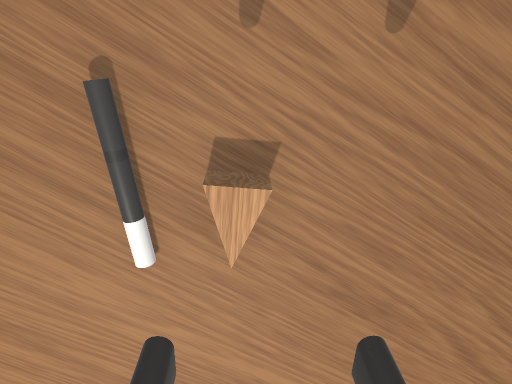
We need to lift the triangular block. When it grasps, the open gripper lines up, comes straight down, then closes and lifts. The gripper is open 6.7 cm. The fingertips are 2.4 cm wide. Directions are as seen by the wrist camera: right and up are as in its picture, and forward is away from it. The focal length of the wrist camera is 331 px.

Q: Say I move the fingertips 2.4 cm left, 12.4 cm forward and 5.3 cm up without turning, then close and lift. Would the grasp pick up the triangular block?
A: Yes.
